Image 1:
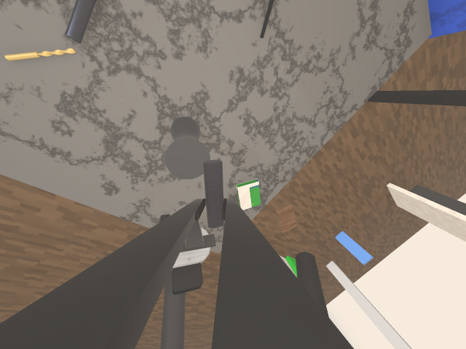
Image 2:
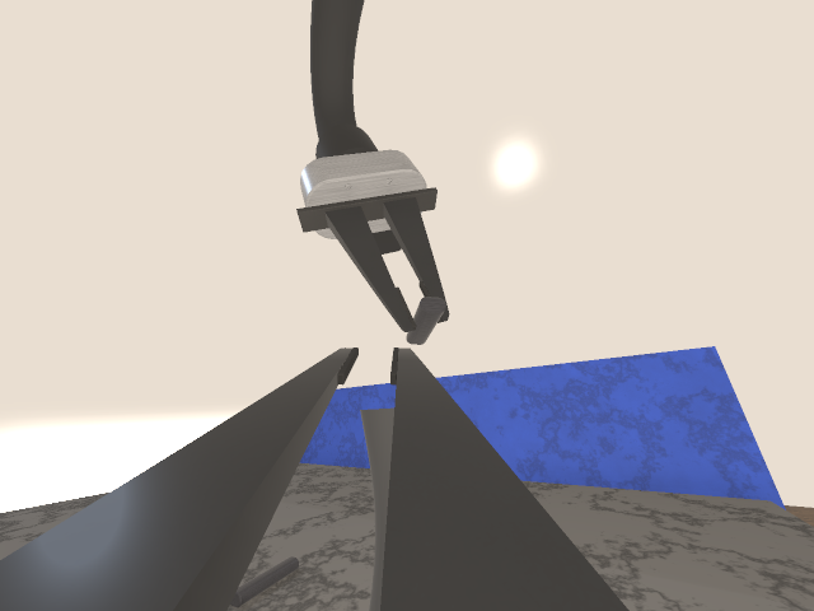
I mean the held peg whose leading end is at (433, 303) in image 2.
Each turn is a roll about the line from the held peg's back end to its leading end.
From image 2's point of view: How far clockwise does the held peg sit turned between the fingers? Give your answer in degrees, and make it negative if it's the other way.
19.2

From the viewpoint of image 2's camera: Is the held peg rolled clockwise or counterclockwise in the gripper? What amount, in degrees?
Clockwise, 19.2 degrees

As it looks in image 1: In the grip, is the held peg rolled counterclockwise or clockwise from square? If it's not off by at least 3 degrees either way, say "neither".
Counterclockwise

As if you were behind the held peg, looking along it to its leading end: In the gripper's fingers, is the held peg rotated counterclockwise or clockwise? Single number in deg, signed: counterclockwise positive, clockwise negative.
19.2

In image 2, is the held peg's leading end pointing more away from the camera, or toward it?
Toward
